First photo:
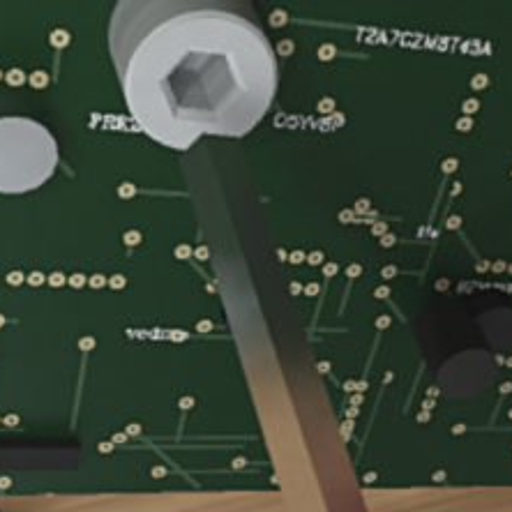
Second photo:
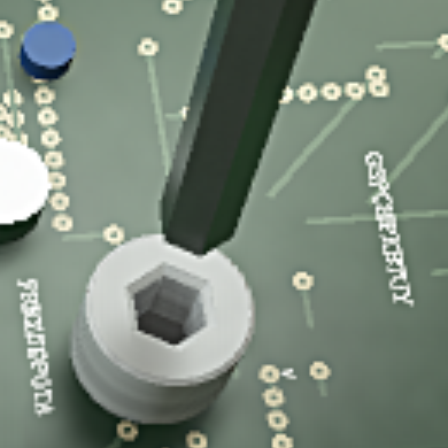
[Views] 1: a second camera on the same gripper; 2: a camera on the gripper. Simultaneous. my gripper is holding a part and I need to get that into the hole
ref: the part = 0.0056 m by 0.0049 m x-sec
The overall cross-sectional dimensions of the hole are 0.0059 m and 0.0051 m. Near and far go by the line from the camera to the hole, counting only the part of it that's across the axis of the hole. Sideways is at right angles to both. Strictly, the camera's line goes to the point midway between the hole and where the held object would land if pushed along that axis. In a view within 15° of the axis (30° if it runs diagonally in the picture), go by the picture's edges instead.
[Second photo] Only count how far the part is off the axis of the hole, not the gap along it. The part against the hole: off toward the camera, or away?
away
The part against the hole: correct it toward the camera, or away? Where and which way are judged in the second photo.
toward the camera
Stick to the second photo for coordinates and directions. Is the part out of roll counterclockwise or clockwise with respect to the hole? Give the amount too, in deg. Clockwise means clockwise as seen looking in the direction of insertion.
clockwise, 2.2°
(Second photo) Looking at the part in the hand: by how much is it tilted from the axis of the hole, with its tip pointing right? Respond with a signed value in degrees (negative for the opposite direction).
3.2
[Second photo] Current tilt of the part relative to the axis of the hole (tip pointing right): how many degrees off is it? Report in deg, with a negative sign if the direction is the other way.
3.2
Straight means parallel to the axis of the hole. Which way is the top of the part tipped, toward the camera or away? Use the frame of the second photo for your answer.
toward
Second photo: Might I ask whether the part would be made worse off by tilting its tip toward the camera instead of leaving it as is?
No
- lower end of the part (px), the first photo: (212, 158)
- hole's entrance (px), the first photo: (203, 85)
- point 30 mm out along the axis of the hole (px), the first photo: (297, 324)
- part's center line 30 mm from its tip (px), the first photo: (306, 444)
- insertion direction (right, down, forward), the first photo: [-0.29, -0.77, 0.57]
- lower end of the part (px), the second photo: (195, 224)
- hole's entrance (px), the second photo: (171, 306)
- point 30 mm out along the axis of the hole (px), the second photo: (267, 99)
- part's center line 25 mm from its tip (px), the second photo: (255, 34)
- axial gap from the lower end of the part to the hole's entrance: 10.1 mm
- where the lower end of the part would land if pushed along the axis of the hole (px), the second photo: (167, 287)
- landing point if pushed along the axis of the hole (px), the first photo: (184, 84)
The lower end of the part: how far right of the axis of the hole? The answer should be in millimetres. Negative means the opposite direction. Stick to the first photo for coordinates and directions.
-1.5
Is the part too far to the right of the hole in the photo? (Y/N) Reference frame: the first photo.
N
